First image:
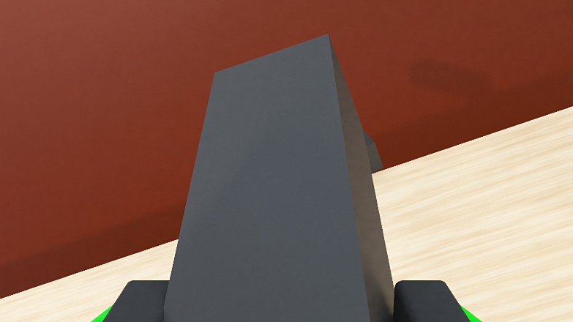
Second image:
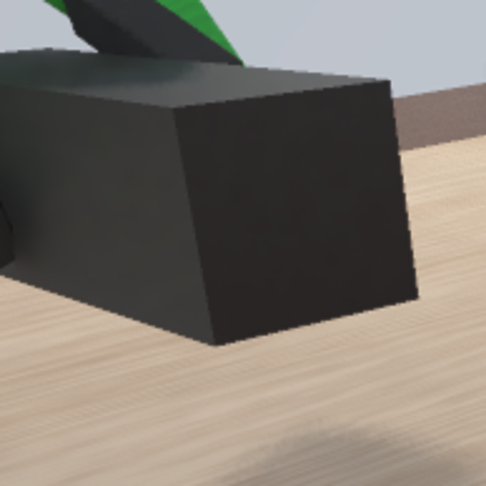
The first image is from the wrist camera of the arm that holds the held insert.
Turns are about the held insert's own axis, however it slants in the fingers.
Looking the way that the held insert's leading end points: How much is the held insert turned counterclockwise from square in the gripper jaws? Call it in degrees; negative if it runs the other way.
+21
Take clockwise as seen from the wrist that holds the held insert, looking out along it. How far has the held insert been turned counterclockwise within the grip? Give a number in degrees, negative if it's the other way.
+21
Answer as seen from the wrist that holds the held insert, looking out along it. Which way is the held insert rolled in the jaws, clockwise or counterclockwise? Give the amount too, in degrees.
21° counterclockwise
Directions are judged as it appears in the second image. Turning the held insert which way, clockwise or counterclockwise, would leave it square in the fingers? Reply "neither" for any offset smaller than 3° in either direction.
Counterclockwise
